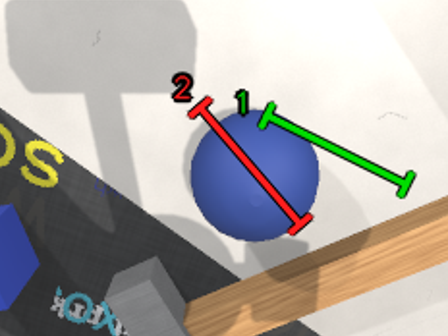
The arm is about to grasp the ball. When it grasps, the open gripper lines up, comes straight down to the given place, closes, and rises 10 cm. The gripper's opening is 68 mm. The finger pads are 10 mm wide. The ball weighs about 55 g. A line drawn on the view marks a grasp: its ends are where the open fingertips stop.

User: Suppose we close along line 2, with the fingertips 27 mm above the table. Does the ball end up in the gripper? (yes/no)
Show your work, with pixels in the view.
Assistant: Open fingertips: (200, 107) and (300, 224)
Way in: clear.
The fingers overlap it by 29 mm from their tips.
Width at the pads: 55 mm
Once gripped, the pads press on it head-on.
Weight: about 55 g
Center of mass: (254, 177), 2 mm horizontally from the middle of where it's gripped
The pads can hold that.
Answer: yes
